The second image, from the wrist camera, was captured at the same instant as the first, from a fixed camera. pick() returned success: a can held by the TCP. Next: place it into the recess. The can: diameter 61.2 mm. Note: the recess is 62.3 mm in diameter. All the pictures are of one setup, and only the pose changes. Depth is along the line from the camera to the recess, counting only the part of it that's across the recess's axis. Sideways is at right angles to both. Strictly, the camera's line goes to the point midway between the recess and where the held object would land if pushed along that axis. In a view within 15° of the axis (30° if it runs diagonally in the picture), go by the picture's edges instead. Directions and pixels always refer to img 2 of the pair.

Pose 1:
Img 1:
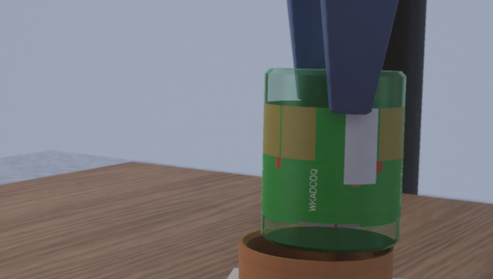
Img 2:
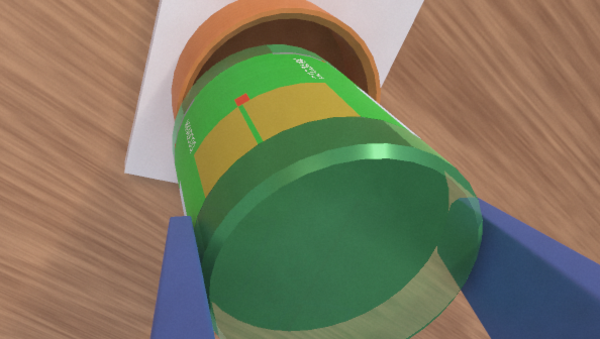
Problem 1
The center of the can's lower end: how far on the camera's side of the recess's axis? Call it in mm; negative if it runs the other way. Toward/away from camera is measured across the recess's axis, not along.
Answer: -1.3
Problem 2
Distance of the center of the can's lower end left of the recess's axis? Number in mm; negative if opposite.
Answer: 7.5
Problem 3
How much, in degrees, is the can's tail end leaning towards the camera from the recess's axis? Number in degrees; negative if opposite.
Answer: -1
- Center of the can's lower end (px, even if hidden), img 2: [261, 137]
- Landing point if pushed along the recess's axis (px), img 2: [260, 134]

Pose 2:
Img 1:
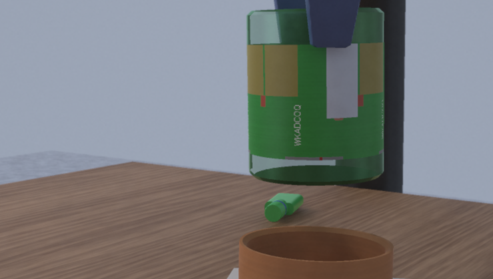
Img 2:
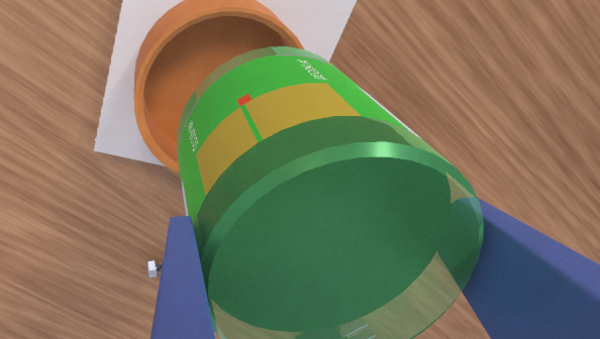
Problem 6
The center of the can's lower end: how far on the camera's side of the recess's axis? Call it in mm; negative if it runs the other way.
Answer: -5.5
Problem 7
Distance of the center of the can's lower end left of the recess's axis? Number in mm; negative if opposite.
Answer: -8.5
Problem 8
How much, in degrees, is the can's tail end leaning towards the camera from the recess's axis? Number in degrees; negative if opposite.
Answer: 2
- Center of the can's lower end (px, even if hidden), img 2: [266, 139]
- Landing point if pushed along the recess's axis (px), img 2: [249, 106]

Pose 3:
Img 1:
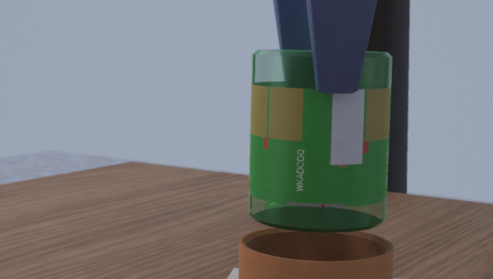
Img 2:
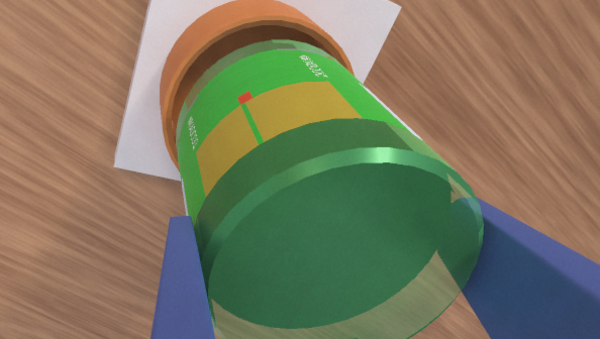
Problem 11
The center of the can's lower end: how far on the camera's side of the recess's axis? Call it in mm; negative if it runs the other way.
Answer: 0.0
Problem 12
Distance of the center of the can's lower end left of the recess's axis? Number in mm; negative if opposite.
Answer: 0.0
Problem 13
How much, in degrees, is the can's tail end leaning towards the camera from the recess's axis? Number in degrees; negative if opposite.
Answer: 0
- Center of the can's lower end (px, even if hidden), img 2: [266, 133]
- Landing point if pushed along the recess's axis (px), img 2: [259, 120]

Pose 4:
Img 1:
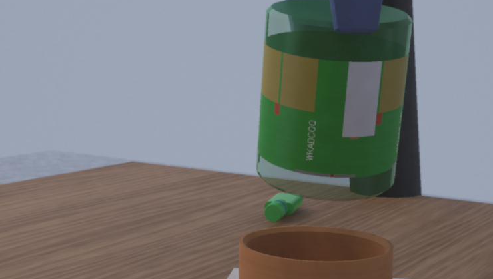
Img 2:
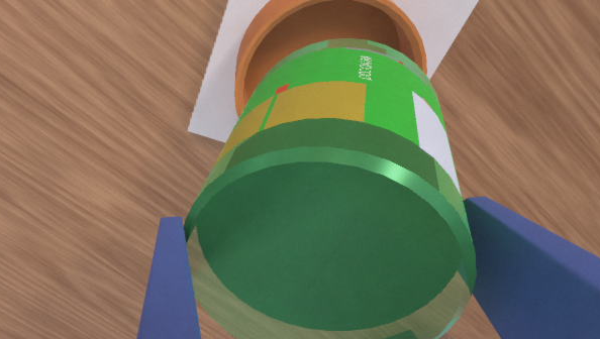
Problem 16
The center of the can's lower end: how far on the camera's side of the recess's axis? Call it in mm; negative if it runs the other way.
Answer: -2.4
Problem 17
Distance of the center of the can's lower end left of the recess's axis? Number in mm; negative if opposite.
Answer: 1.7
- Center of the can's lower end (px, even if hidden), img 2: [336, 133]
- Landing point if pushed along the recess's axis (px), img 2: [324, 99]
